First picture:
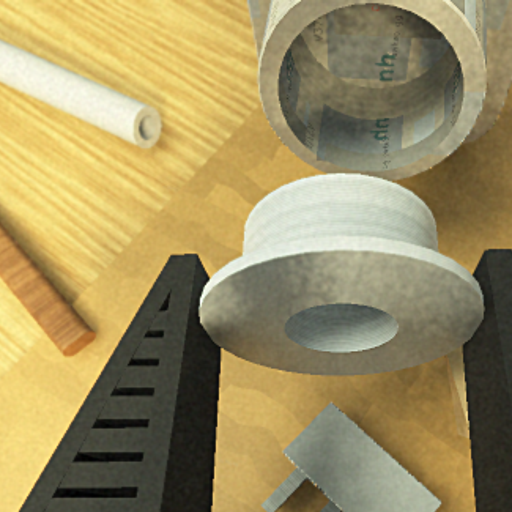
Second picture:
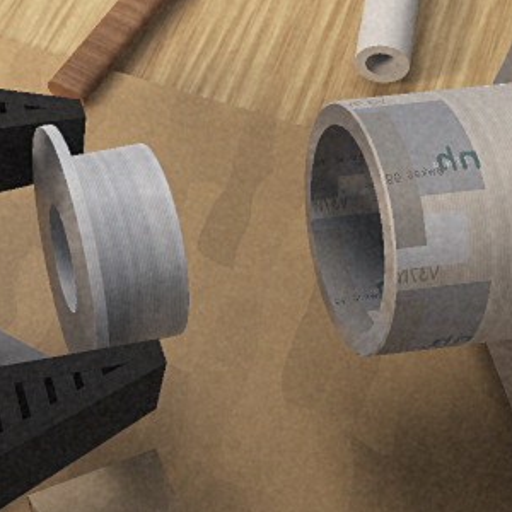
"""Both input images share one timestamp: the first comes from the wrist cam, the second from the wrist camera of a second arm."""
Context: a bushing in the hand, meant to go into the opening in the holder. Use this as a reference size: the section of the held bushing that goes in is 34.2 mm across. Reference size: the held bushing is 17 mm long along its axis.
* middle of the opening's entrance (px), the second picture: (344, 228)
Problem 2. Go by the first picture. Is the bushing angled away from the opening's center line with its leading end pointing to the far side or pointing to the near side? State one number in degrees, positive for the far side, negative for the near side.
+1.0
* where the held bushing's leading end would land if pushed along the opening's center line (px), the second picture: (338, 218)
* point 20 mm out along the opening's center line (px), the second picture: (233, 241)
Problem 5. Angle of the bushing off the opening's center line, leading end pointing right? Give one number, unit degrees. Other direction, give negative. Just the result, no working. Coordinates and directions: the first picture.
-5.8
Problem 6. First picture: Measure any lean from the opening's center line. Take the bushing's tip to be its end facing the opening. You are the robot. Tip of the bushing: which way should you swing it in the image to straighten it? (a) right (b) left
a
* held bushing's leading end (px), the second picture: (157, 239)
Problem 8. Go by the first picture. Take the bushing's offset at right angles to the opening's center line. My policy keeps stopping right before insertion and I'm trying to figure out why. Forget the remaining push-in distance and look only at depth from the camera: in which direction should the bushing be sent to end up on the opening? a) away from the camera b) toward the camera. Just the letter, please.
b
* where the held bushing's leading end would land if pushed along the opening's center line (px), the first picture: (355, 106)
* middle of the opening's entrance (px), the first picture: (369, 103)
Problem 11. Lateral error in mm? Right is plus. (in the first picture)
-2.7 mm
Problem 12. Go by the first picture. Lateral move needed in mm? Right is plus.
2.7 mm
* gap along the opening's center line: 32.7 mm
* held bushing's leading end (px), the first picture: (340, 244)
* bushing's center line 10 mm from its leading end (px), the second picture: (102, 250)
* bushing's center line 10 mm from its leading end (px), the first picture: (340, 293)
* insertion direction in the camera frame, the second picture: [0.99, -0.11, 0.09]
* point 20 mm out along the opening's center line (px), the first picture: (361, 183)
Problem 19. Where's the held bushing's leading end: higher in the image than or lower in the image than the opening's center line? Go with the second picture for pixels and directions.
higher
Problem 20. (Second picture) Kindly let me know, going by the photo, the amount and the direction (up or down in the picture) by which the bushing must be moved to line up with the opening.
Down, 1.8 mm
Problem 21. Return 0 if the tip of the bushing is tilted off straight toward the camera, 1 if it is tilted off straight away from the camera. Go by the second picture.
1
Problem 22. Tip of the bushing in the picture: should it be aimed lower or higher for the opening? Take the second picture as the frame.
lower
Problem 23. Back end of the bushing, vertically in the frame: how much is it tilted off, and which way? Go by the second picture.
4.7°, down
